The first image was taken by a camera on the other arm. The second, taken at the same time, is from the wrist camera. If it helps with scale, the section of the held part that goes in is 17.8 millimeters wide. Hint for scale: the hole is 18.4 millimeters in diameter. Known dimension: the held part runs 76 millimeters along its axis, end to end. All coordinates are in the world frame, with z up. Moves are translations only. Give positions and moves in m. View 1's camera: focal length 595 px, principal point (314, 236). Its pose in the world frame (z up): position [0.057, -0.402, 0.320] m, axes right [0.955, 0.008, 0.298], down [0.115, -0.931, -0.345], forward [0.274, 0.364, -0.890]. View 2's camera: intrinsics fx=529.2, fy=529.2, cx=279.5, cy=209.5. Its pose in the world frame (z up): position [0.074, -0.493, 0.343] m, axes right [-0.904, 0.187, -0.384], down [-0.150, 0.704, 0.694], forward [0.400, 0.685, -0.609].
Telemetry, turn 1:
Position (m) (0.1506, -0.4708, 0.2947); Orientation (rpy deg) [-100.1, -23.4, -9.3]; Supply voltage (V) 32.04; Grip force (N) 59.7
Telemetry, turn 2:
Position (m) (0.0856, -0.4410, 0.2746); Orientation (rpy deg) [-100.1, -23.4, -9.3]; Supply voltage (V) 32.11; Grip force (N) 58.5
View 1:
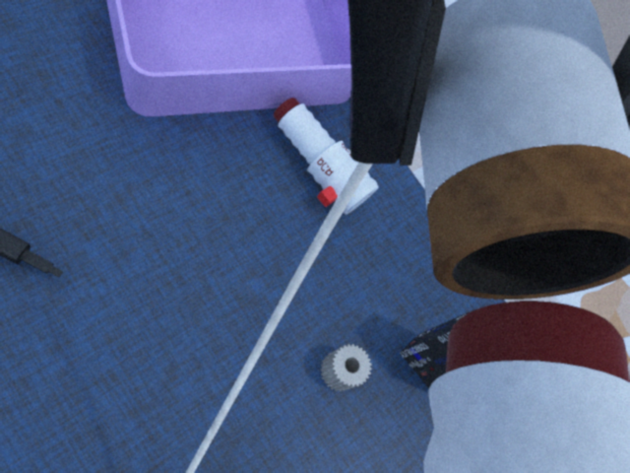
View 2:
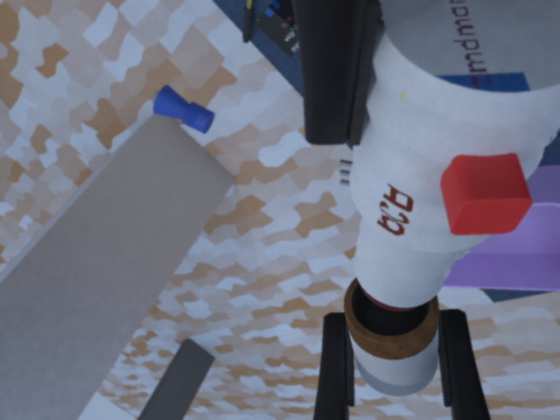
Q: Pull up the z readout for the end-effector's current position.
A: 0.2746
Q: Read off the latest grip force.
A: 58.5 N
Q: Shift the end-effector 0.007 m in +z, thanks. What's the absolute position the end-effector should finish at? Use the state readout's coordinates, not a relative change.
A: (0.0856, -0.4410, 0.2816)
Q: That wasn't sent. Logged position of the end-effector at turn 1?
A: (0.1506, -0.4708, 0.2947)
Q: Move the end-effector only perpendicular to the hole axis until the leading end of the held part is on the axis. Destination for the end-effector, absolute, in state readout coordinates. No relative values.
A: (0.0867, -0.4409, 0.2768)
